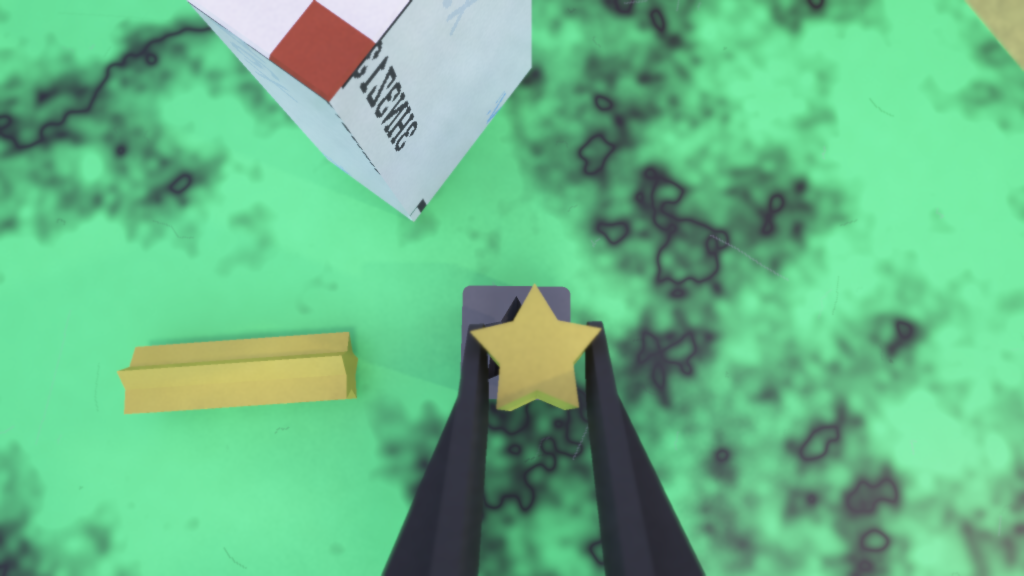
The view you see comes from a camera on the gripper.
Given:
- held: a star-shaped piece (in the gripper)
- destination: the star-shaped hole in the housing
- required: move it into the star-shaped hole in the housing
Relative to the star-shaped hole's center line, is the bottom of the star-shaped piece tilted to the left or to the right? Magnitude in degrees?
right, 0.4 deg
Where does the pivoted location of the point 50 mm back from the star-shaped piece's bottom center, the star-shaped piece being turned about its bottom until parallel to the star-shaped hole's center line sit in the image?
[538, 365]
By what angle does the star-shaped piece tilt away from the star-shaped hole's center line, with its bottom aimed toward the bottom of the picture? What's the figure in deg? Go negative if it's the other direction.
+1.8
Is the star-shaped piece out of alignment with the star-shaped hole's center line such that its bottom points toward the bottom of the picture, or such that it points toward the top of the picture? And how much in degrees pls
down, 1.8 deg
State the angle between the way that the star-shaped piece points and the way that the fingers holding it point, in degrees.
37.6 deg
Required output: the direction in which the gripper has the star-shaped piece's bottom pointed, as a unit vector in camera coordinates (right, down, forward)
[0.03, 0.16, 0.99]
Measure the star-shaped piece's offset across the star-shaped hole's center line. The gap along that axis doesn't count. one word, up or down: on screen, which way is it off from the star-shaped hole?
down
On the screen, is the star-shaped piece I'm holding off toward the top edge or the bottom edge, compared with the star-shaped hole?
bottom
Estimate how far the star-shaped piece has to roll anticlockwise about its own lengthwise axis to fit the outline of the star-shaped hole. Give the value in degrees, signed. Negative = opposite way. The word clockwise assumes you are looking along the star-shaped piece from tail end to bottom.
-2.1
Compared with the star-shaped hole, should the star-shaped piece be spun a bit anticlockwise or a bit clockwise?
clockwise
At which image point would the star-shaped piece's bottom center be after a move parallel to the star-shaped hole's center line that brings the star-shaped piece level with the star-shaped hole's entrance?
[536, 374]
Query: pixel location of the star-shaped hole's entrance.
[515, 342]
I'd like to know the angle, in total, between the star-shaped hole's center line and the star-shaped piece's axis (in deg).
1.9 deg
